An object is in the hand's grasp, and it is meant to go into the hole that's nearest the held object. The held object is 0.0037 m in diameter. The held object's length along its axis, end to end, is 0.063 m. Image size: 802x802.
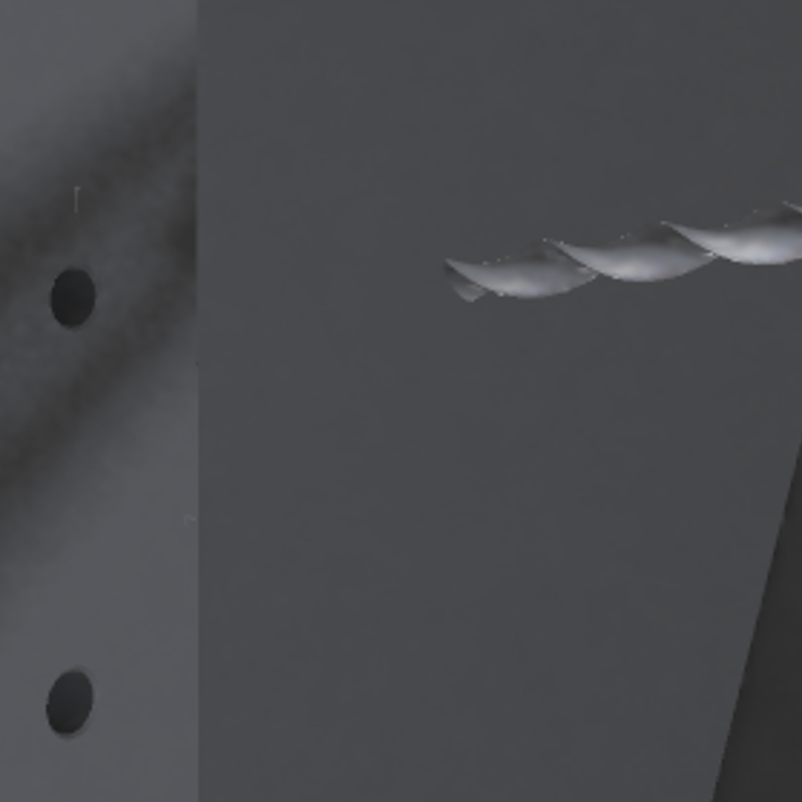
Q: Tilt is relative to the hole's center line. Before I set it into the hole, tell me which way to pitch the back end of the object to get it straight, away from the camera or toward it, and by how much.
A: Away from the camera by 2.6°
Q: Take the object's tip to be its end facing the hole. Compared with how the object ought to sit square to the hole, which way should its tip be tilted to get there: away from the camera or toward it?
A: Toward it
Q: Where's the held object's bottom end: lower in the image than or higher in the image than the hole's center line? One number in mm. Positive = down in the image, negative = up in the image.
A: 0
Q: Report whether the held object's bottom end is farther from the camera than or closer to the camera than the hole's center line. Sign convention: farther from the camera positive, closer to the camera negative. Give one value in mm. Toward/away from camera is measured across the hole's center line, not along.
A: -1
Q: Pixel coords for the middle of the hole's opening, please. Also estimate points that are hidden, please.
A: (76, 297)
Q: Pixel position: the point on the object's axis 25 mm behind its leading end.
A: (765, 234)
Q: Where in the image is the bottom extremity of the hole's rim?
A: (75, 326)
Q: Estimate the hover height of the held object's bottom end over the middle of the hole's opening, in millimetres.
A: 36 mm
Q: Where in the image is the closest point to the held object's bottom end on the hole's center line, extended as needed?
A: (465, 273)
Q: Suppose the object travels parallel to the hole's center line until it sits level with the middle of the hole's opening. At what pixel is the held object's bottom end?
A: (70, 303)
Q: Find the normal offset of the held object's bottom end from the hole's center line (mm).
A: 1 mm
